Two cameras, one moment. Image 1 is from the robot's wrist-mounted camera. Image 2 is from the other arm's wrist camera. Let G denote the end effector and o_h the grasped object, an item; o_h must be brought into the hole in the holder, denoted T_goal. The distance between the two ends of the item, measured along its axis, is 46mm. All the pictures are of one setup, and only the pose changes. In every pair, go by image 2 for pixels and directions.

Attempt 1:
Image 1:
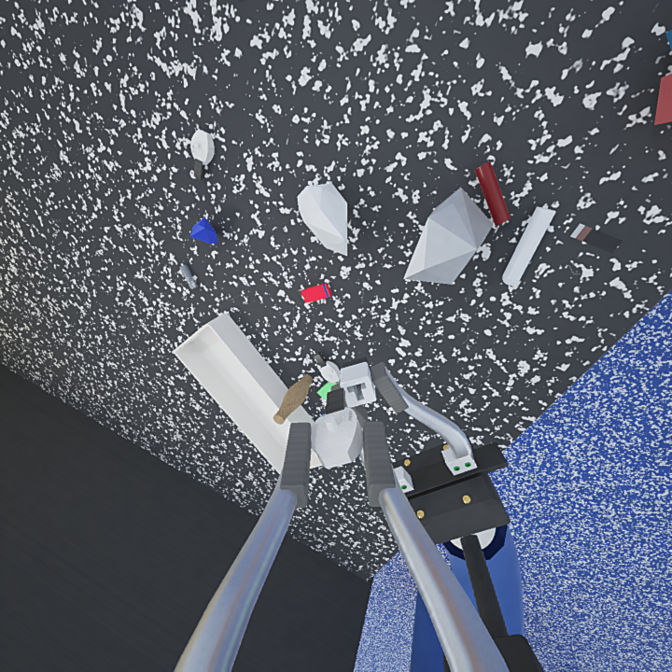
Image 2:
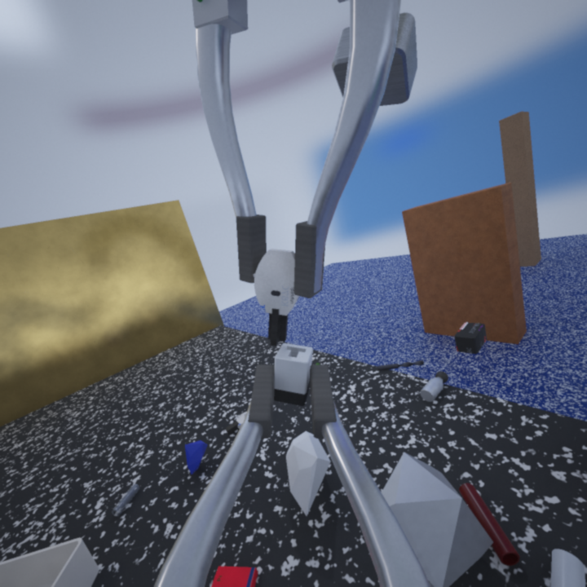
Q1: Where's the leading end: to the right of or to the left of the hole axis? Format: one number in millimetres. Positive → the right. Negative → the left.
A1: -9.6
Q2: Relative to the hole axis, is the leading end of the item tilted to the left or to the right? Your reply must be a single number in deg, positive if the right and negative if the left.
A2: -1
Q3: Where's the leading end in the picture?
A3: [275, 341]
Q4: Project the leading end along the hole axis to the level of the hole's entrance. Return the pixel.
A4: [275, 346]
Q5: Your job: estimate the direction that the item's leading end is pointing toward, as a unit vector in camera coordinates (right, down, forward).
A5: [-0.07, 0.96, 0.27]

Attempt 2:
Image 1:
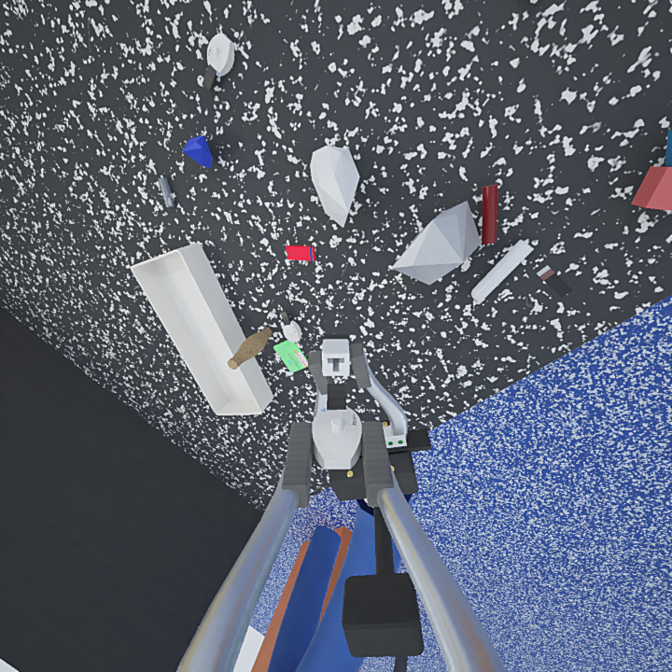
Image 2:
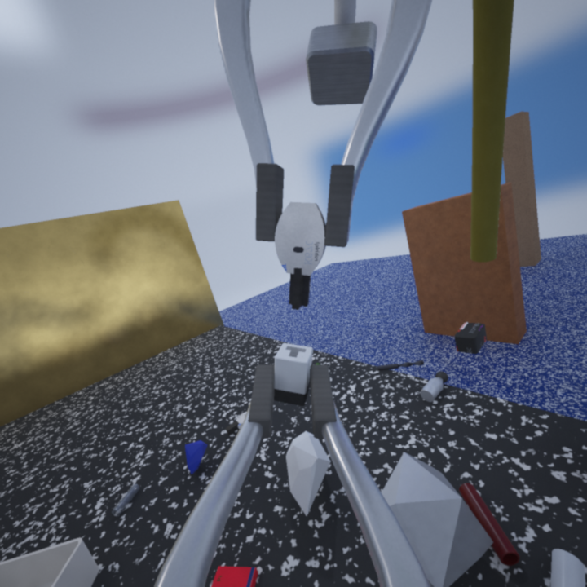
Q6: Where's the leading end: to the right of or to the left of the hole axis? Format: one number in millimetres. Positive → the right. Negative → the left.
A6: 0.0
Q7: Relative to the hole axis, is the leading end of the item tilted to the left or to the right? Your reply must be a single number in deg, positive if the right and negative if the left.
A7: 0
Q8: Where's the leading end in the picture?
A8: [297, 306]
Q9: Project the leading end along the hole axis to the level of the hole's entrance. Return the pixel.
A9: [294, 352]
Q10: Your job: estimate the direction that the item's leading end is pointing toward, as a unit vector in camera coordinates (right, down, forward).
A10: [-0.05, 0.96, 0.28]

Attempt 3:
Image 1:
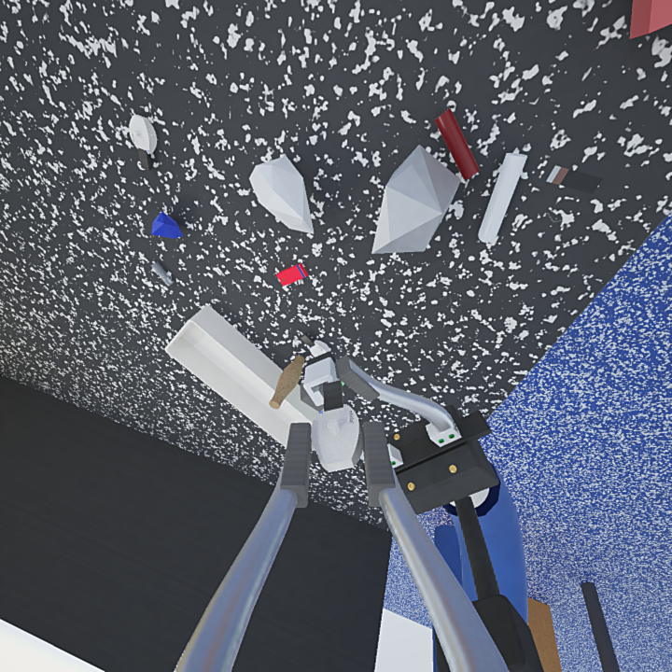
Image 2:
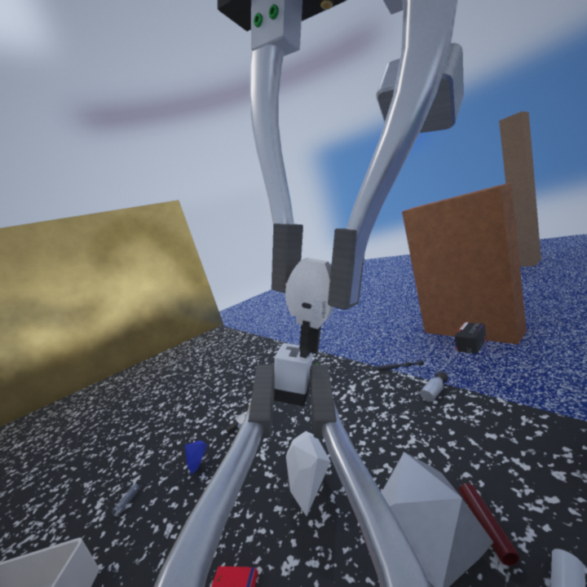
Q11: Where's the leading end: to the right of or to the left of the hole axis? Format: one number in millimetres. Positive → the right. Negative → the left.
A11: 5.7
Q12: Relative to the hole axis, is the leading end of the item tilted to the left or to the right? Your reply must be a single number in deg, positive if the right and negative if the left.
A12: -1
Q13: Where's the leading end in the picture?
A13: [306, 353]
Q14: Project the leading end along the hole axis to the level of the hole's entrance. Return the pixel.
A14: [306, 354]
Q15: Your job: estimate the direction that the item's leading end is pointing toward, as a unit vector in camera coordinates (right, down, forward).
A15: [-0.06, 0.94, 0.34]

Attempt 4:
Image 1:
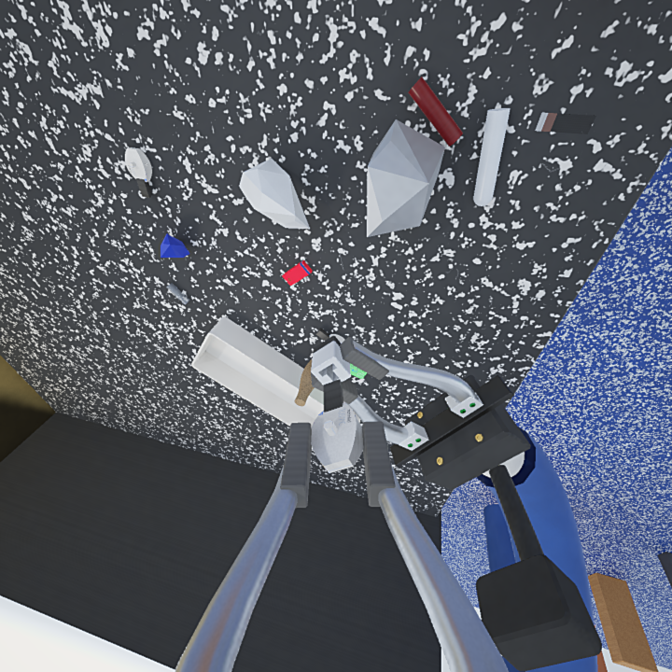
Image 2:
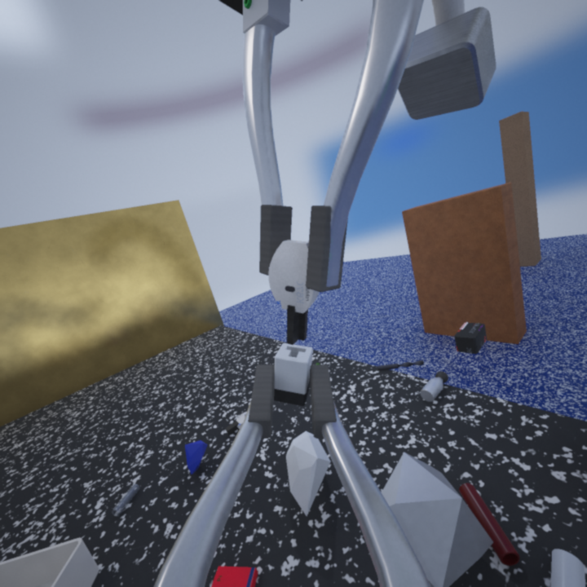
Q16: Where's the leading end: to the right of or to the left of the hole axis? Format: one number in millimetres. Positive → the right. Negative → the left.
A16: -0.6
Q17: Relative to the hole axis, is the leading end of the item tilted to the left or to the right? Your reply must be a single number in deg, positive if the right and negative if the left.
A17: 2
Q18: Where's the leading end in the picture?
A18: [294, 340]
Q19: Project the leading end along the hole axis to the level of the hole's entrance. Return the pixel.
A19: [293, 355]
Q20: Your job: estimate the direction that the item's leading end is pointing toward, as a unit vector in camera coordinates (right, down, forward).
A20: [-0.02, 0.94, 0.33]
